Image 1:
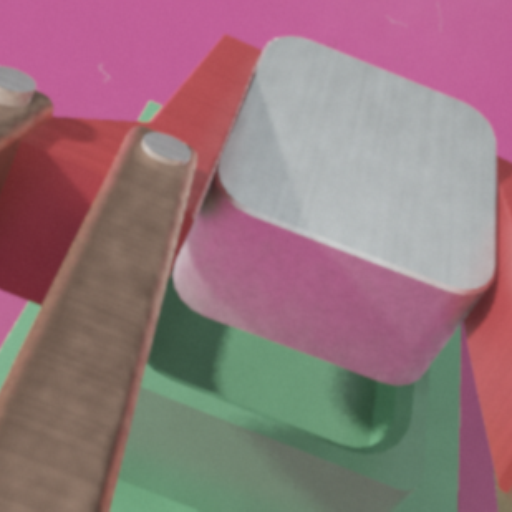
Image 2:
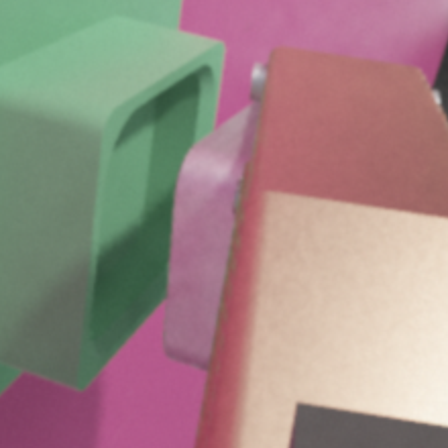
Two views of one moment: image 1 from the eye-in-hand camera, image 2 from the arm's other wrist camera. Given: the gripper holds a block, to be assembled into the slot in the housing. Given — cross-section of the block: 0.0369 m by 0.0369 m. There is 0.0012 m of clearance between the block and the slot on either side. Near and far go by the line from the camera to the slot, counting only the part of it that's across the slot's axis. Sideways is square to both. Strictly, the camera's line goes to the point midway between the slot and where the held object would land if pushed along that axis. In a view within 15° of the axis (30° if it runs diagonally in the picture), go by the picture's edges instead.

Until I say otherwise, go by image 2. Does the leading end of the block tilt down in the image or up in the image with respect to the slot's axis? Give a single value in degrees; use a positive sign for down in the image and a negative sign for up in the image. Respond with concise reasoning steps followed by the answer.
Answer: Leading end at (217, 222)
10 mm back along its center line: (272, 237)
If it were straight, that would be at (273, 238)
The difference has a component of 1.2 px up in the image
At about 6.16 px/mm, that's 1.2 / 6.16 = 0.2 mm
Its back end leans asin(0.2 / 10) = 1° that way, so its leading end points down in the image
Answer: 1
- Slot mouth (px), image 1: (291, 290)
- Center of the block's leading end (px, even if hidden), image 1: (319, 245)
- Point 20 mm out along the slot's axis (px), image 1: (343, 204)
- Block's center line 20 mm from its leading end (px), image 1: (369, 152)
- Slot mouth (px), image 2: (157, 203)
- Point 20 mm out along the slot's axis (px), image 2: (267, 236)
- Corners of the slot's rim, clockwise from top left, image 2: (115, 133), (214, 66), (188, 257), (91, 361)
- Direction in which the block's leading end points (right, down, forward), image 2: [-0.93, -0.20, 0.32]
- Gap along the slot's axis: 11.1 mm
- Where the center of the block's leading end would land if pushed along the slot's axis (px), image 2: (157, 204)
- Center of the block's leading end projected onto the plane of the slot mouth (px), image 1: (291, 291)
